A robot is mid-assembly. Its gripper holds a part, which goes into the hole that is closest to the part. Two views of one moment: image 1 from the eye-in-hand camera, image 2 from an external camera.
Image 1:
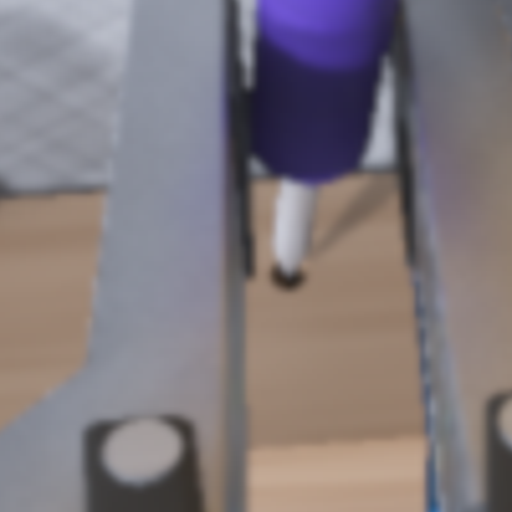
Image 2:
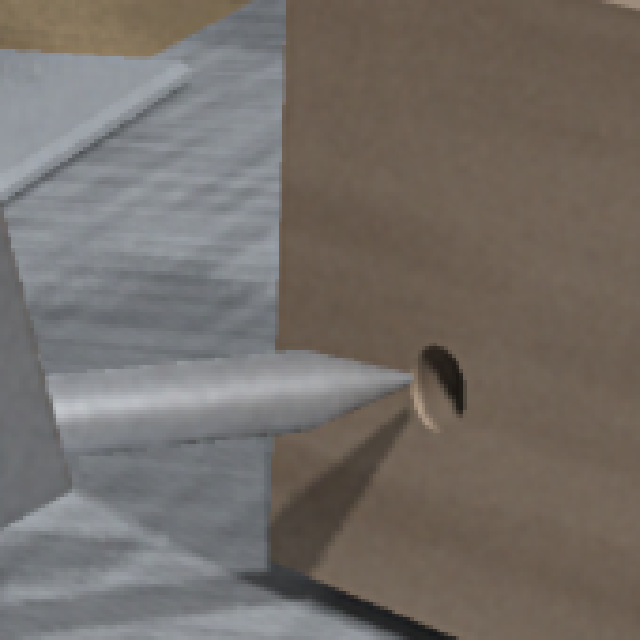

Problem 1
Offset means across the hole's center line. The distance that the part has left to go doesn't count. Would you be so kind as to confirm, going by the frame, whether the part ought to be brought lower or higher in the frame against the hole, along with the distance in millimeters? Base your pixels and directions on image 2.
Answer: Lower, 0.6 mm

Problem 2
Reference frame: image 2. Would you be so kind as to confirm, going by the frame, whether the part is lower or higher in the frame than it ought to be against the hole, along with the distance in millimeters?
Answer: Higher, 0.6 mm

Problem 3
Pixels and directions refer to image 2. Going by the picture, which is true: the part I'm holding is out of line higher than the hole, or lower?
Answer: higher

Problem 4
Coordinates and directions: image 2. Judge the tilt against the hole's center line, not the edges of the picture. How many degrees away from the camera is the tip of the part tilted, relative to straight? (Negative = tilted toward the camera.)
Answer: -6°

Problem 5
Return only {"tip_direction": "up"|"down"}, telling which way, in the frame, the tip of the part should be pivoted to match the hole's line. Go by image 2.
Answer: {"tip_direction": "up"}

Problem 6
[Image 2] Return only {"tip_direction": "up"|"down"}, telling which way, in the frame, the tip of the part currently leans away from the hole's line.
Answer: {"tip_direction": "down"}
